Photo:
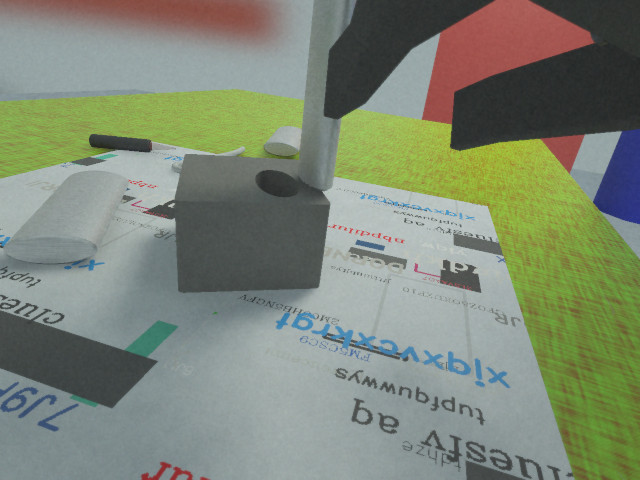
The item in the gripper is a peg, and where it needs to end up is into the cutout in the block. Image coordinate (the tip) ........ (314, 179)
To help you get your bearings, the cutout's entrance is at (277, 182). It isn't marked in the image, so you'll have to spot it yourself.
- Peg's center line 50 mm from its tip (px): (326, 69)
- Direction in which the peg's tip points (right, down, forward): [-0.11, 0.90, 0.42]
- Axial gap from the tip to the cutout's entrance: 2.4 mm
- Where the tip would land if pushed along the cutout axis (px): (313, 184)
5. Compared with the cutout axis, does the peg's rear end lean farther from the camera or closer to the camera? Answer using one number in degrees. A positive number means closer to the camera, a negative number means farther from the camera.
0
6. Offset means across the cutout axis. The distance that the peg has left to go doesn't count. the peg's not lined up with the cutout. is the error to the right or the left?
to the right
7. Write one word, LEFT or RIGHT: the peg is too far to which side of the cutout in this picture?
RIGHT
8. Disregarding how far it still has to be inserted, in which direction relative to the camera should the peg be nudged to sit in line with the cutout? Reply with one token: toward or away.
toward
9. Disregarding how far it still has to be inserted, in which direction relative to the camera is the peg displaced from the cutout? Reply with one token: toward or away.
away
